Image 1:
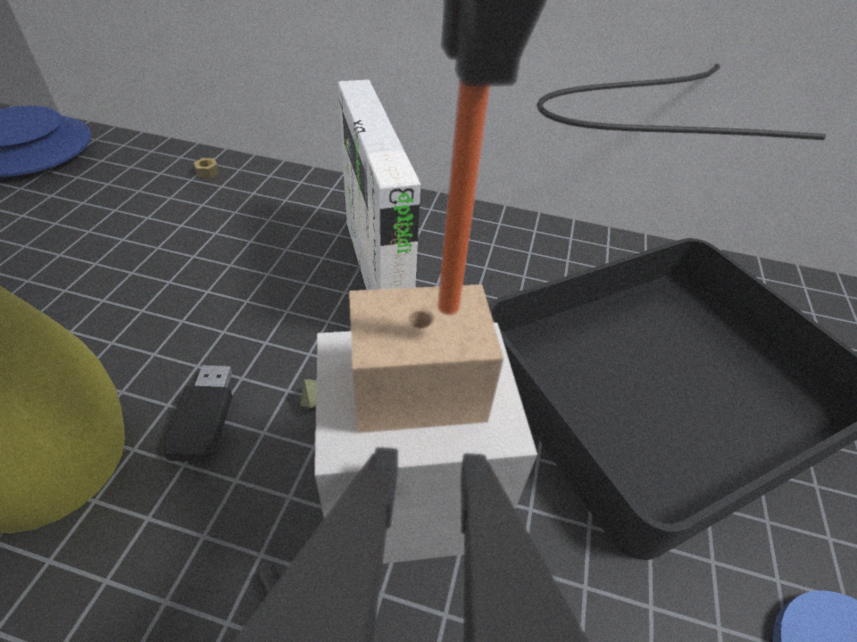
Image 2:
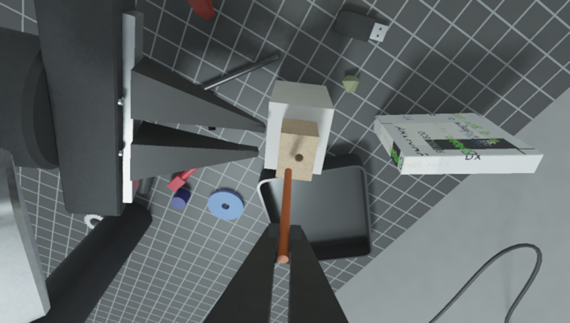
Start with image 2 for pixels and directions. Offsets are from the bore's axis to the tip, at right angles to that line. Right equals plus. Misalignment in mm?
-7 mm

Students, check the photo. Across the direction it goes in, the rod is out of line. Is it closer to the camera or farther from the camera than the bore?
Farther
